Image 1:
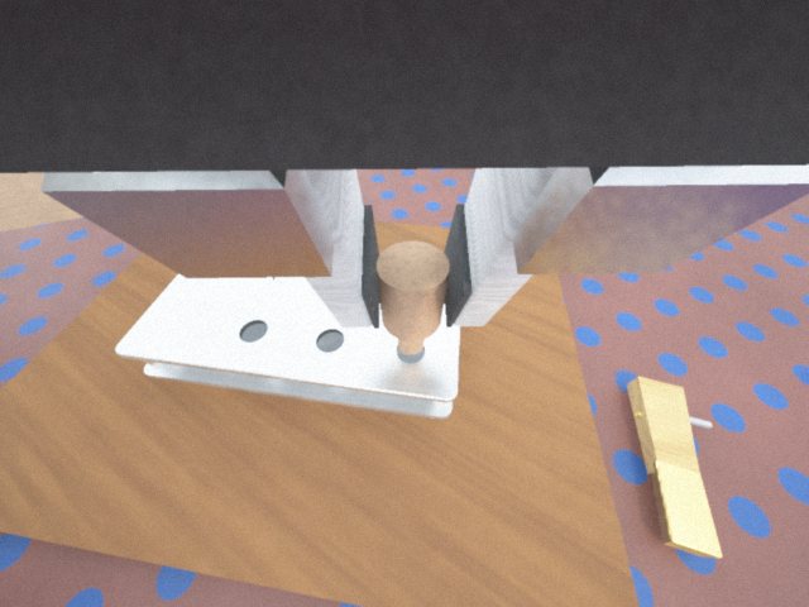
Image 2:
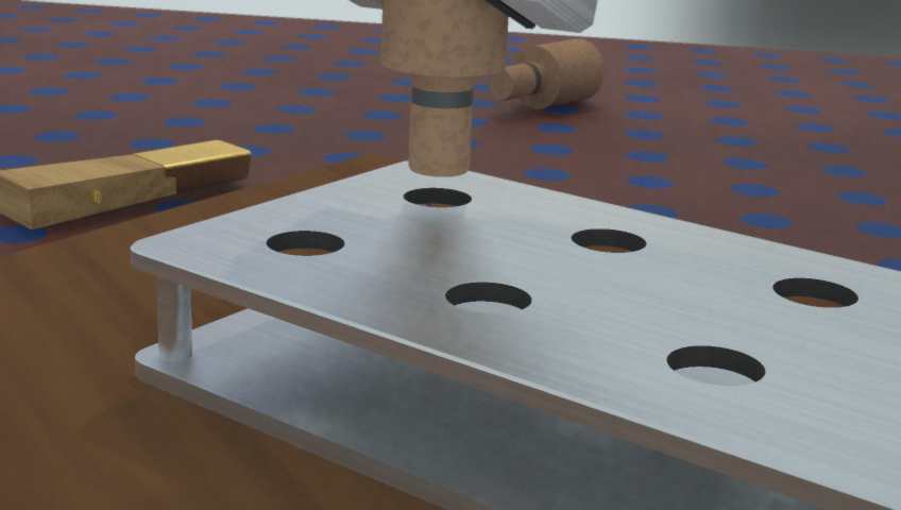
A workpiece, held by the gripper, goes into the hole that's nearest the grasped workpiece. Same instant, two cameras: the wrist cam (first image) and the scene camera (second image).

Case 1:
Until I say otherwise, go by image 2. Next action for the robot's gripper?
It's lined up and straight, so push it straight in.
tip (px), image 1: (410, 343)
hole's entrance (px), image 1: (410, 350)
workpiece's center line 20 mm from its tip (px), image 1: (411, 312)
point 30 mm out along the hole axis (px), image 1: (411, 302)
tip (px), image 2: (438, 169)
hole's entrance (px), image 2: (437, 197)
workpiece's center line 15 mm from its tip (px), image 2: (442, 81)
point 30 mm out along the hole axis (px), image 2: (445, 20)
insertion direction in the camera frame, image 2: [-0.04, 0.94, 0.33]
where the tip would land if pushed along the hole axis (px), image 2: (437, 197)
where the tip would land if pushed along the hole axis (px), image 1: (410, 350)
